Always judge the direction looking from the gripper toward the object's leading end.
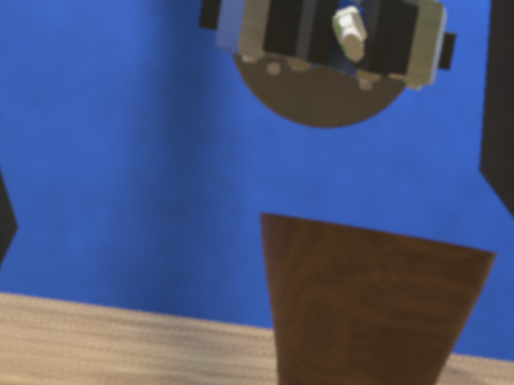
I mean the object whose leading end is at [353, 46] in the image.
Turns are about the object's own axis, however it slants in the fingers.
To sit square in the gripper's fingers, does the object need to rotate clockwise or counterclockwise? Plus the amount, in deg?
29.7° counterclockwise
